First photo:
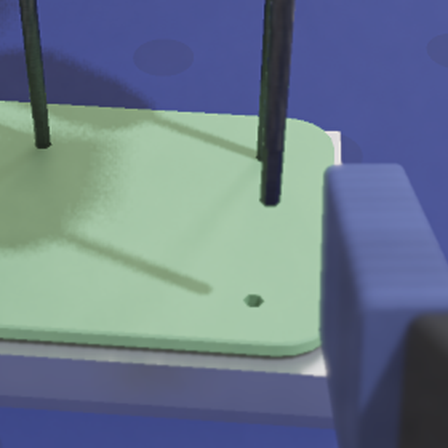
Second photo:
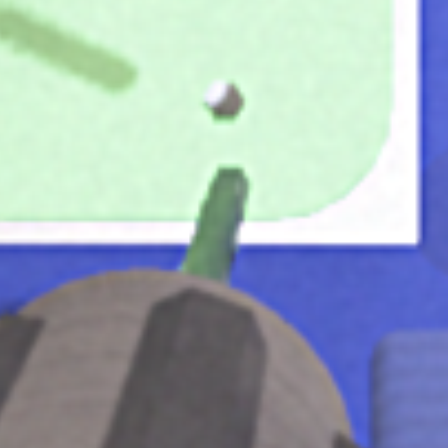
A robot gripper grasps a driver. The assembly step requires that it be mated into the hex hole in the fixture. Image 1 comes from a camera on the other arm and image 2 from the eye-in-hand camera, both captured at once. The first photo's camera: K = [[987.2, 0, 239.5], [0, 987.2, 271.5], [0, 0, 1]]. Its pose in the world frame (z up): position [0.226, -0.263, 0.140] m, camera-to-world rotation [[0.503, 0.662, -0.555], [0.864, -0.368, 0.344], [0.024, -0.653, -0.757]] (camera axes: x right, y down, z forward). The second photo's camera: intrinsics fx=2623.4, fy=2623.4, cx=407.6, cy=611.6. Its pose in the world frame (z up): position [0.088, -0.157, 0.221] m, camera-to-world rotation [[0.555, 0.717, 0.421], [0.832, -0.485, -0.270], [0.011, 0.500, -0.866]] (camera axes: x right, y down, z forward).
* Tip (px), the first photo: (269, 202)
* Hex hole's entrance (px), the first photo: (253, 300)
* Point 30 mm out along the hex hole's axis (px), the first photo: (262, 144)
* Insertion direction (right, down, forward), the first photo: [-0.03, 0.77, 0.63]
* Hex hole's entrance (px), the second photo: (224, 101)
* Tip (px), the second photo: (230, 183)
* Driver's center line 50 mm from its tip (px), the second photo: (184, 351)
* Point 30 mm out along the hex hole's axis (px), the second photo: (200, 169)
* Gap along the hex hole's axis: 21.6 mm
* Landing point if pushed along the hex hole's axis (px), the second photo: (244, 133)
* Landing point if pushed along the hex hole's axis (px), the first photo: (262, 311)
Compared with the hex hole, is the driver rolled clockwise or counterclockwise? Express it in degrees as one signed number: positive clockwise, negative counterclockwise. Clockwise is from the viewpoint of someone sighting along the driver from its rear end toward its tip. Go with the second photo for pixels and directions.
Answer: -1
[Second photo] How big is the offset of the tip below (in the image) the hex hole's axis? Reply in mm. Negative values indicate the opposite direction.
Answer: 2.6
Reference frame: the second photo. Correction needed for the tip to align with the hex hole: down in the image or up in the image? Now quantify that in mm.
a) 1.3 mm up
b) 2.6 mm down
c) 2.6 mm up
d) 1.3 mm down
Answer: c
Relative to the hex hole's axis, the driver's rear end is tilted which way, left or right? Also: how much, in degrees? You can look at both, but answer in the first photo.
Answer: 0°
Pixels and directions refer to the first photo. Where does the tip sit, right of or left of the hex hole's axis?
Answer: Right
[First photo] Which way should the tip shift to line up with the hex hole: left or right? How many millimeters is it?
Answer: Left, 1.6 mm
